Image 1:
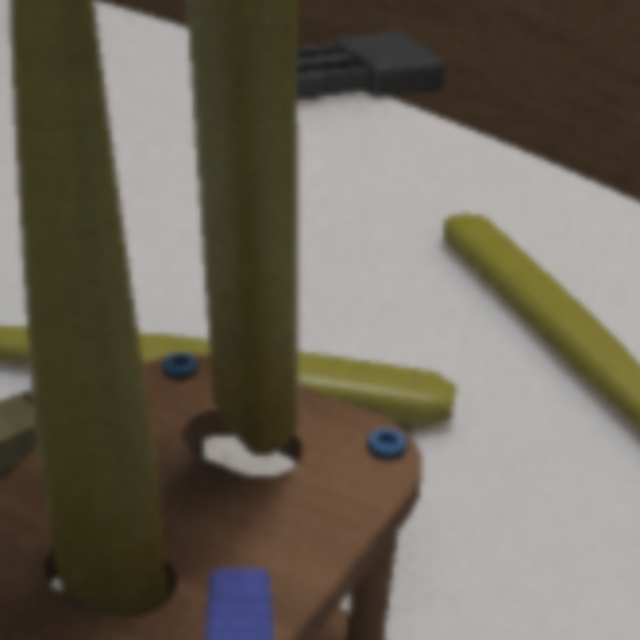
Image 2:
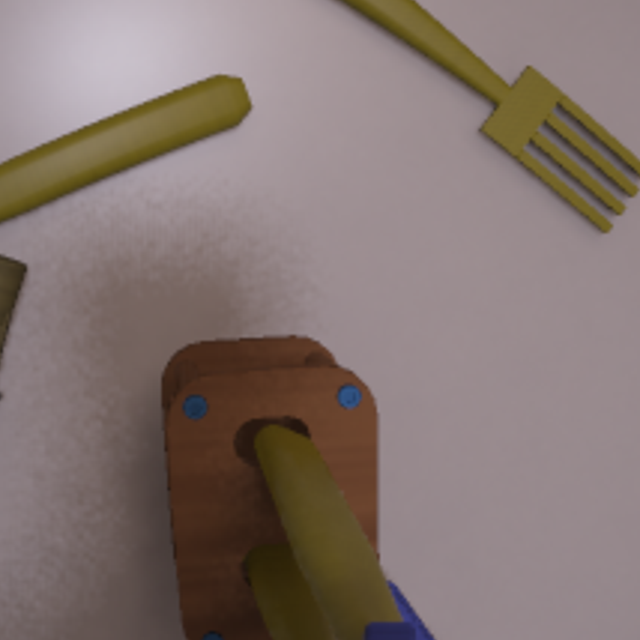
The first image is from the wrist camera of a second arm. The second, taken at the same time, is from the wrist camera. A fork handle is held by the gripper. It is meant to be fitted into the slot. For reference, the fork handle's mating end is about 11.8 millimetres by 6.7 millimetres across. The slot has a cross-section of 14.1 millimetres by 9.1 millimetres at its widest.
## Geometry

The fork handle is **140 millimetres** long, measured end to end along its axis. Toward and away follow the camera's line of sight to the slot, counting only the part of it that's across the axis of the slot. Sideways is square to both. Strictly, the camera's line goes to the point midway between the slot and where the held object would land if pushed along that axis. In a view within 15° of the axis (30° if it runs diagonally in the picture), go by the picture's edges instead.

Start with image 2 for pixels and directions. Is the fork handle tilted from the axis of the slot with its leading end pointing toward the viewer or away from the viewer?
Toward
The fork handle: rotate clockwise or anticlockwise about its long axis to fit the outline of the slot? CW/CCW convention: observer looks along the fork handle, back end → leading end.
Anticlockwise
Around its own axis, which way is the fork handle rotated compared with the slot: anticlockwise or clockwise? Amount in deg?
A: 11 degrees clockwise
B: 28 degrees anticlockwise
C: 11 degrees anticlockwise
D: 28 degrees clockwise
D
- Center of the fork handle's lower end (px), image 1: (256, 436)
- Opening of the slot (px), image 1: (242, 441)
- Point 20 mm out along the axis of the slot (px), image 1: (241, 287)
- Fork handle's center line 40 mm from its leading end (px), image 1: (243, 104)
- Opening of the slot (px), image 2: (272, 441)
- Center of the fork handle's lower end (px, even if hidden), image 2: (282, 441)
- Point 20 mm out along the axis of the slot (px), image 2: (288, 472)
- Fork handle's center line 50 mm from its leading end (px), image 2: (336, 557)
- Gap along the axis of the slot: 1.3 mm
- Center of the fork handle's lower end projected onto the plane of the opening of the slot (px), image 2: (281, 439)
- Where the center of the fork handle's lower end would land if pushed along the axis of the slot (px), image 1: (255, 445)
